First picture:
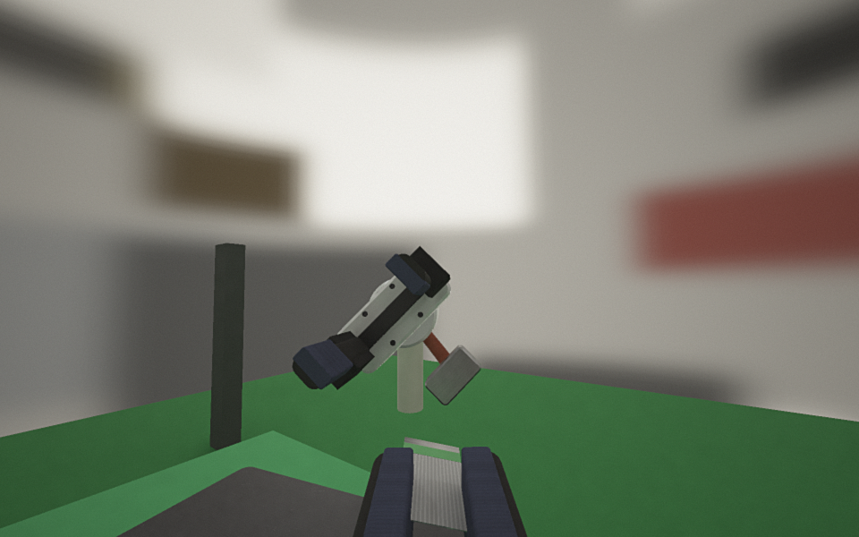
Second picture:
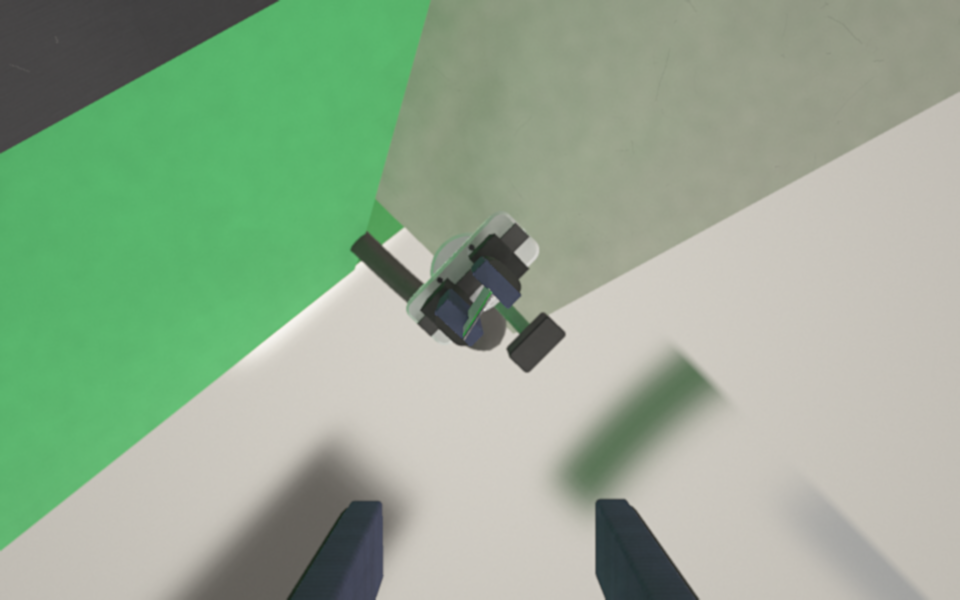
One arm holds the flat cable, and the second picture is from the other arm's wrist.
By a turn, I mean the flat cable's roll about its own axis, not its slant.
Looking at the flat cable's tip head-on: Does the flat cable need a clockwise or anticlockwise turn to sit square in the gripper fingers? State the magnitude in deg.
clockwise, 12°
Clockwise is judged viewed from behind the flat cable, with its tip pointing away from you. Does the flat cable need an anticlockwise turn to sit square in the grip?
yes
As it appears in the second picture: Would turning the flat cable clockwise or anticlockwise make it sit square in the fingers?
clockwise
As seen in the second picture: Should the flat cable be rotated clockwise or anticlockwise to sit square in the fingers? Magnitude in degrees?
clockwise, 12°
